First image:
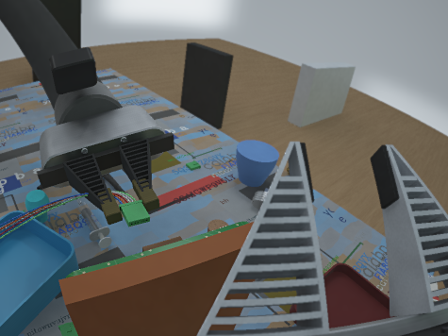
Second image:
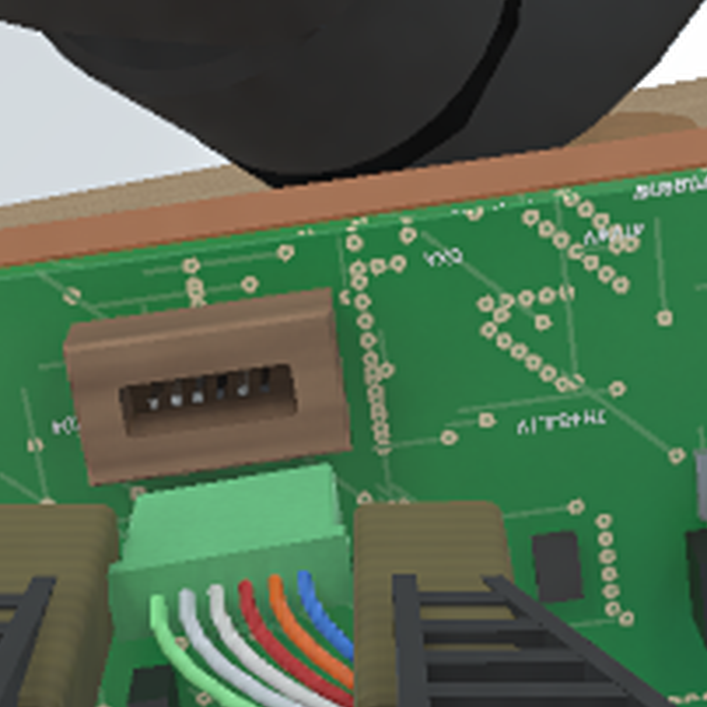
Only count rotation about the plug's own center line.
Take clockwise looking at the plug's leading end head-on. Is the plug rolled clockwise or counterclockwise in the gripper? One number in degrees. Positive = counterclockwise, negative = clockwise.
-9

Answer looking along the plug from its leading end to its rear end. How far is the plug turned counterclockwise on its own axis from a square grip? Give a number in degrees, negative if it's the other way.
-9

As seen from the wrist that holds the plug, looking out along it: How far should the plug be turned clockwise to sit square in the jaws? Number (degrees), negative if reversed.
9
